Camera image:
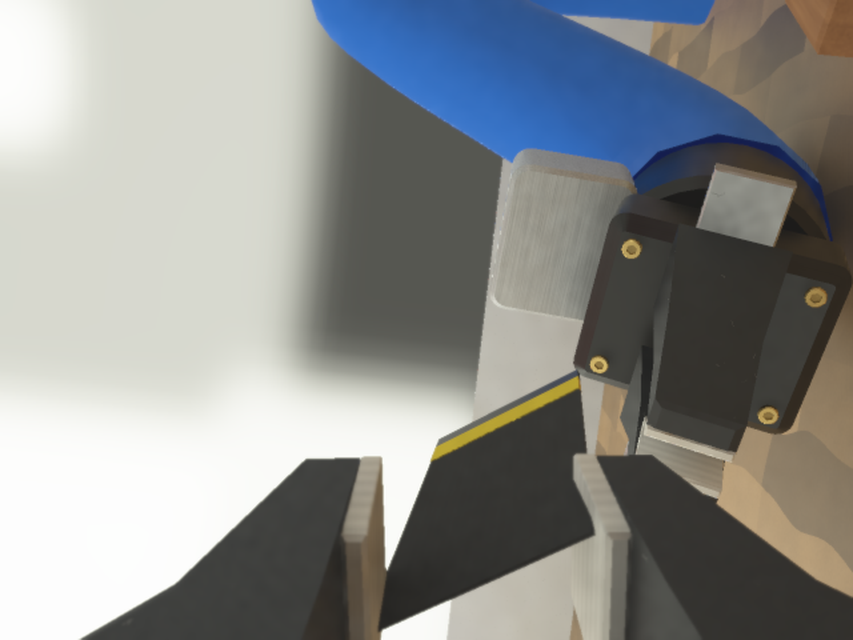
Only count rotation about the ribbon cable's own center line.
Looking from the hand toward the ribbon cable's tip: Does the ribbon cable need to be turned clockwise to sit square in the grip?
Yes
